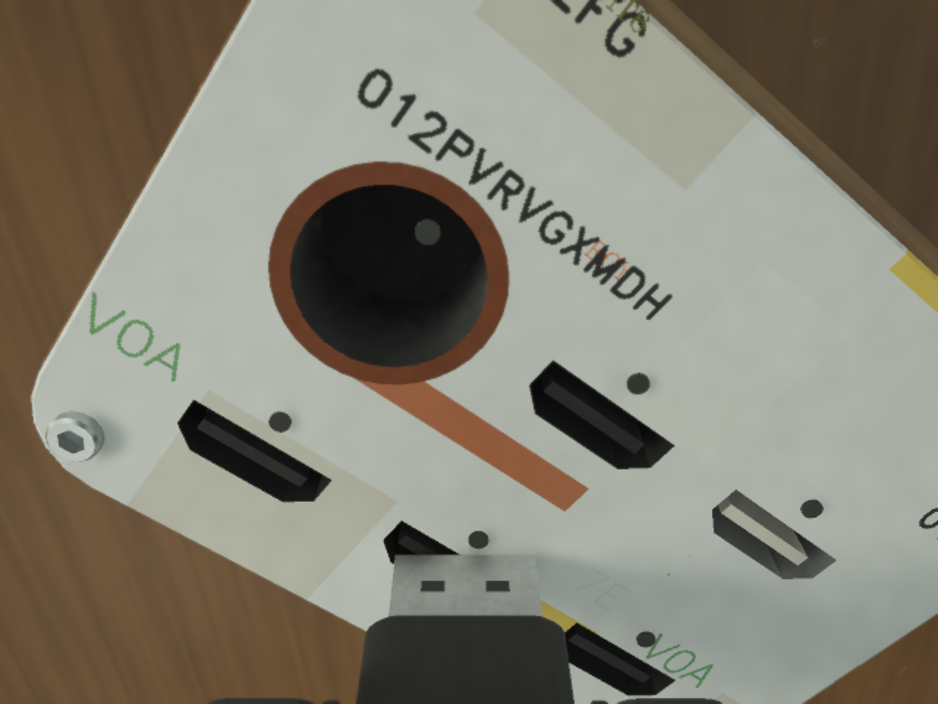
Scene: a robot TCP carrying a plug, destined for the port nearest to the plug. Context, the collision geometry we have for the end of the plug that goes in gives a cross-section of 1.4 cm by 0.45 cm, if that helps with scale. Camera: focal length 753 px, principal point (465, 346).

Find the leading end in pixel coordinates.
(465, 569)

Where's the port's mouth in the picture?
(445, 570)

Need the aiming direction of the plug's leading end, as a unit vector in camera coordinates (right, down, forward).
[0.00, -0.49, 0.87]

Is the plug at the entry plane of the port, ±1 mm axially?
Yes

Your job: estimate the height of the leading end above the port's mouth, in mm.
0

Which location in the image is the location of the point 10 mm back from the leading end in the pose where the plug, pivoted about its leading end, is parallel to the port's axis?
(463, 651)

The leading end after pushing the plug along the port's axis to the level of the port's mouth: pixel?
(465, 568)

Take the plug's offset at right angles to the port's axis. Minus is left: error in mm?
2 mm

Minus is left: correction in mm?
-2 mm

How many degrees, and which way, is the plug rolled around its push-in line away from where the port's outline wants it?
37° counterclockwise.

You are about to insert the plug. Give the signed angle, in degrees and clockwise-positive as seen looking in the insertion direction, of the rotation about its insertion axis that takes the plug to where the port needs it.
+37°

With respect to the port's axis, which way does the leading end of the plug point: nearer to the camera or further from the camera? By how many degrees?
1° nearer

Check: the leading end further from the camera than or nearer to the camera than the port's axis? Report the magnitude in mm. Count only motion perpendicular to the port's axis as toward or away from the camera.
0 mm
